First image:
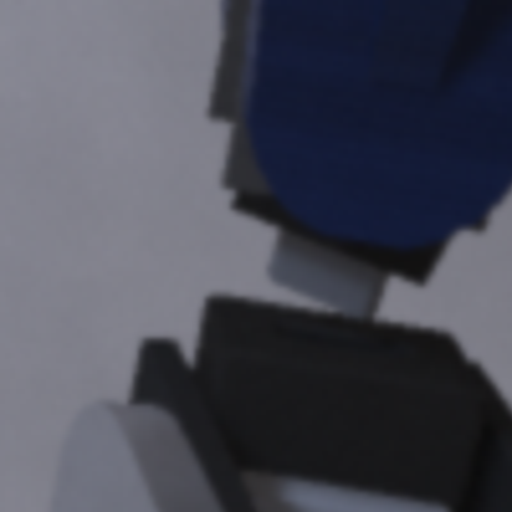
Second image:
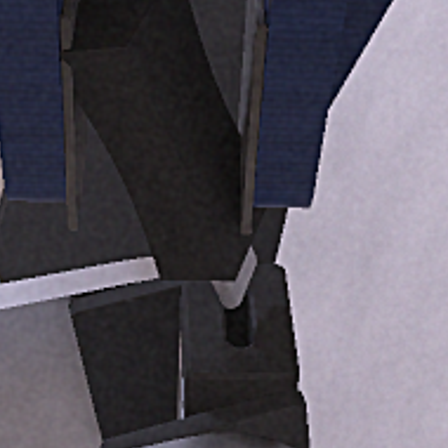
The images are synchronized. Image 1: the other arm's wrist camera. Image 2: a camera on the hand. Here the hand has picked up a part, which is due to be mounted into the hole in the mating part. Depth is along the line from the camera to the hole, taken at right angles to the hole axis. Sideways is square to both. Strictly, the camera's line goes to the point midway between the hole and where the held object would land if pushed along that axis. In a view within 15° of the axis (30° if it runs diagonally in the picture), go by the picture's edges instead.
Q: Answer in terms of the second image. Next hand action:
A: Swing the part's rear end 21.6 deg right and 2.9 deg away from the camera, pivoting on its tip. Roll it 22.8 deg counterclockwise, as seen from its rear end. Move the part 1.6 mm towards the camera. Then push it straight in.
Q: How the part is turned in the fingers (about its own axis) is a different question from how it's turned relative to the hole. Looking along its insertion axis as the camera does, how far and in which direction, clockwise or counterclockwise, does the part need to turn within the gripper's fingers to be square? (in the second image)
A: It needs to turn 20.4° counterclockwise in the fingers.
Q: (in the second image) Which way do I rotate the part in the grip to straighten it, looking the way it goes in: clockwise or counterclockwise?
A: counterclockwise
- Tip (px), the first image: (320, 293)
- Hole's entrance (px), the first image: (341, 338)
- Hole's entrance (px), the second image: (238, 315)
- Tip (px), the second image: (240, 283)
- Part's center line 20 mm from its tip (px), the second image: (161, 111)
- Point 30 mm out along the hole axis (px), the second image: (261, 25)
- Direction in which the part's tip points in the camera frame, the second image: [0.31, 0.74, 0.60]
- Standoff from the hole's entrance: 2.5 mm
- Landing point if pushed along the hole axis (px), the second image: (239, 303)
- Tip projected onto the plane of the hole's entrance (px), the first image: (312, 333)
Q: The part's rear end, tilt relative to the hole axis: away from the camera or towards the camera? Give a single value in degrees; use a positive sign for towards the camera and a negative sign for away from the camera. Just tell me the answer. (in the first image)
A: 21.3
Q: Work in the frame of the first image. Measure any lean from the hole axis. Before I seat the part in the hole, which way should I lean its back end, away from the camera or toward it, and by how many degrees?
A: Away from the camera, by 21.3 degrees.
